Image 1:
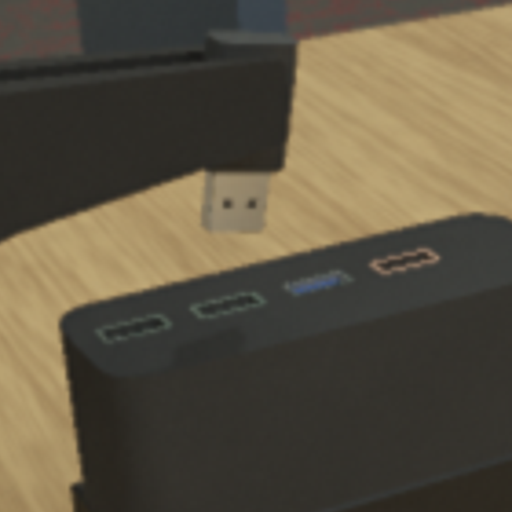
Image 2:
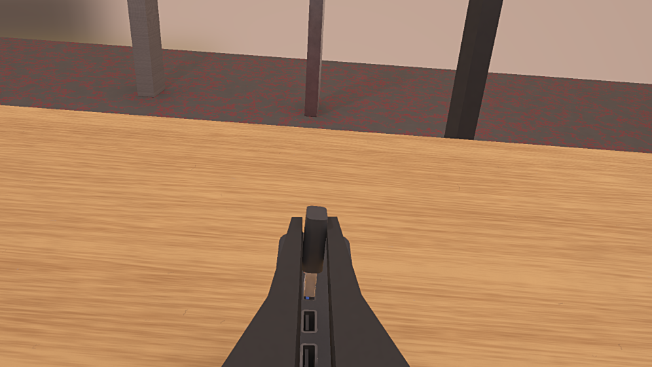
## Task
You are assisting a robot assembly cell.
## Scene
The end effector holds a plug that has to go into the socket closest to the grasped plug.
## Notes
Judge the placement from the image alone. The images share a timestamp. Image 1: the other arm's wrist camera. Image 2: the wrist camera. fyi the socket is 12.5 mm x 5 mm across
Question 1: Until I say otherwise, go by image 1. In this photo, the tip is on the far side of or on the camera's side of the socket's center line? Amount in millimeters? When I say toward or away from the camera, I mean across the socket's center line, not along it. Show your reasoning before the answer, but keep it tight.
Image 1: tip at [231, 228], socket at [227, 305]
Image 2: tip at [309, 290], socket at [309, 321]
Let g be the gap along the axis, d the offset away from image 1's camera, and s the offset to the right in image 1
s ≈ 2.0 mm
In image 1 it looks 14.4 mm out along the axis: 0.92 g + 0.39 d = 14.4
In image 2 it looks -0.9 mm across the axis (right is positive): -0.94 d + 0.35 s = -0.9
Solving: g = 14.9 mm, d = 1.7 mm
So: Far side, 1.7 mm

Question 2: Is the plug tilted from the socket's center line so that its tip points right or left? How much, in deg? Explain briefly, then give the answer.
Tip at [231, 228]
30 mm back along its center line: [249, 68]
If it were straight, that would be at [219, 68]
The difference has a component of 30.0 px right
At about 5.42 px/mm, that's 30.0 / 5.42 = 5.5 mm
Its back end leans asin(5.5 / 30) = 11° that way, so its tip points left
So: Left, 11°

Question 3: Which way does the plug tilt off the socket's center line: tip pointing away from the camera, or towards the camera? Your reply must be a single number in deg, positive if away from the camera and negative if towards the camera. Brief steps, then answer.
If it were straight, the plug would be seen about 70° from end-on
It's seen about 72° from end-on
Its back end leans 72 - 70 = 2° away from the camera, so its tip points towards the camera
So: -2

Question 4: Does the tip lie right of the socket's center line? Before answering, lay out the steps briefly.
Tip at [231, 228], socket at [227, 305]
Gap along the axis ≈ 14.9 mm
Pushed straight in, it lands at [237, 301]
Its miss has a component of 9.9 px right
Scale that way ≈ 4.96 px/mm
Offset = 9.9 / 4.96 = 2.0 mm
So: Yes
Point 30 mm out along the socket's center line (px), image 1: [215, 154]
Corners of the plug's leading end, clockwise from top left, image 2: [303, 283], [314, 283], [314, 297], [303, 296]
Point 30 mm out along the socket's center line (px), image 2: [312, 264]
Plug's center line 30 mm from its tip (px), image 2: [315, 224]
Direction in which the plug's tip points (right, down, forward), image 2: [-0.10, 0.96, 0.27]
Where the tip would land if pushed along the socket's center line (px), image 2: [307, 317]

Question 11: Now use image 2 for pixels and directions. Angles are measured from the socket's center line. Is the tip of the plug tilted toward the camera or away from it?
toward
